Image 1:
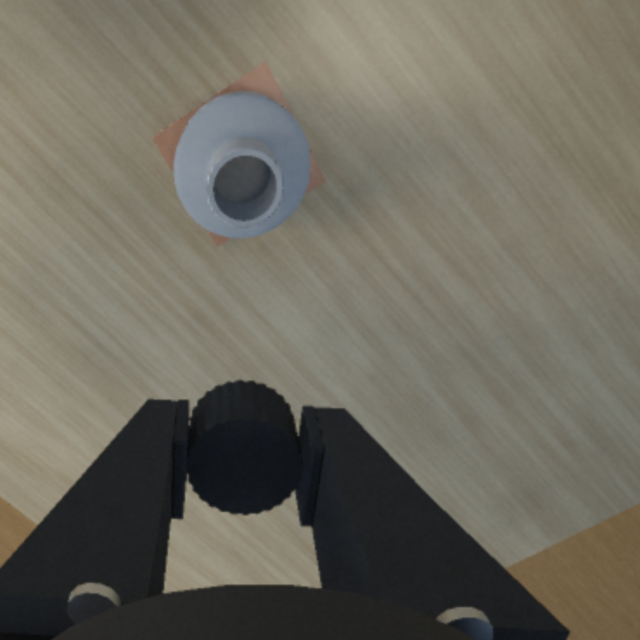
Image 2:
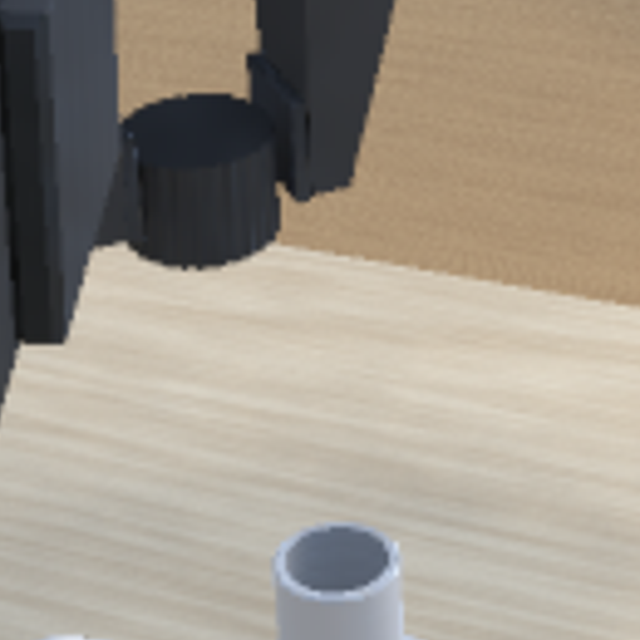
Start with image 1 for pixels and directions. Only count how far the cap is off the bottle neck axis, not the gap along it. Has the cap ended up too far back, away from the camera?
Yes
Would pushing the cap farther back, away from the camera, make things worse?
Yes
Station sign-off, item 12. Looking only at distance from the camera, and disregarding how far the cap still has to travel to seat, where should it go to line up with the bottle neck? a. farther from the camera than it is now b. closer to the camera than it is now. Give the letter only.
b
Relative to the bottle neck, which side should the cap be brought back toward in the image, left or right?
Right
